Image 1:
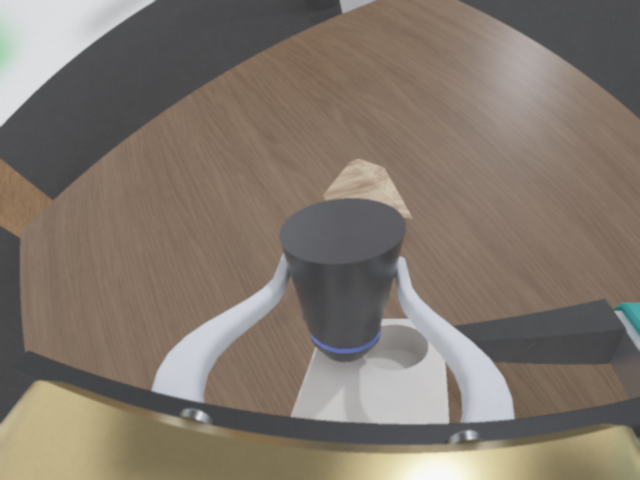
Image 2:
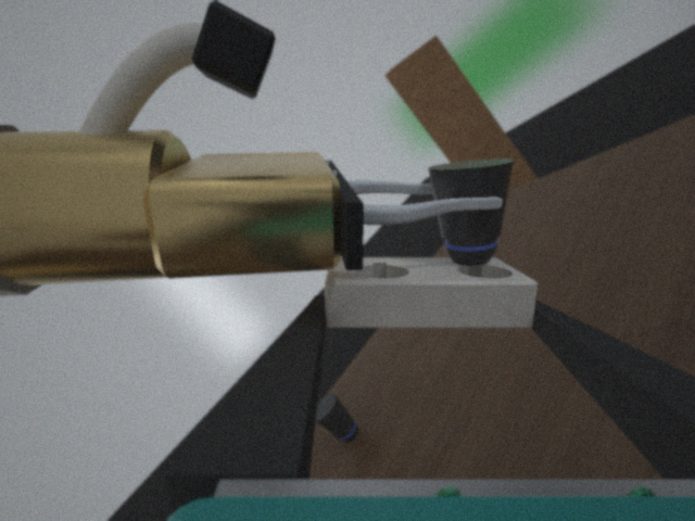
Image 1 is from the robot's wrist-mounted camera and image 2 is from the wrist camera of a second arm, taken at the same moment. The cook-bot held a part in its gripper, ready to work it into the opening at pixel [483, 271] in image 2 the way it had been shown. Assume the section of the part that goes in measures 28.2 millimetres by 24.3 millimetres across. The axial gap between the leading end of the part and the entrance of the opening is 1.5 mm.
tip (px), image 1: [345, 342]
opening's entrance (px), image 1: [394, 345]
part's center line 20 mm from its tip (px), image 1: [344, 300]
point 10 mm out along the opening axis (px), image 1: [394, 323]
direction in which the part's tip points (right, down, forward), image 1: [0.05, 0.86, 0.52]
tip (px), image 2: [471, 259]
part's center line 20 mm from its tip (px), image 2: [470, 220]
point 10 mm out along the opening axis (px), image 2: [485, 249]
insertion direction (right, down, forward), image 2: [0.00, 0.97, 0.23]
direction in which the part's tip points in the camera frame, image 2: [0.12, 0.94, 0.31]
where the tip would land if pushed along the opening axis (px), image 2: [470, 262]
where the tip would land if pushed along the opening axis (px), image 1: [345, 345]
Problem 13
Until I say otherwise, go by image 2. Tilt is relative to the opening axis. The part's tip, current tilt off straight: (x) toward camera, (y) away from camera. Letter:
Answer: y
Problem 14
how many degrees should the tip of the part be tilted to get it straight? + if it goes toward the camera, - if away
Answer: +7°
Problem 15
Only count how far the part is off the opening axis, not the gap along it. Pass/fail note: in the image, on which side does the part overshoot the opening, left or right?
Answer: Left
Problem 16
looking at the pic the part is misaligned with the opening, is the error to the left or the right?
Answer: to the left
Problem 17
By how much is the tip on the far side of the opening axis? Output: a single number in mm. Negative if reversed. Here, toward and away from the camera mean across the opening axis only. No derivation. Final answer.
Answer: 16.0
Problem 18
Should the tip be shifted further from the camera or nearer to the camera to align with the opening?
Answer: nearer
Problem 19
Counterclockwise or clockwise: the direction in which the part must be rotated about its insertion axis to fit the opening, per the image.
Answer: counterclockwise
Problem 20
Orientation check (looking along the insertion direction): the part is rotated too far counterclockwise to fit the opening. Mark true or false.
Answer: False
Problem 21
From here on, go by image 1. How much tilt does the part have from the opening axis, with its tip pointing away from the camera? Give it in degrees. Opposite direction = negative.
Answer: 7
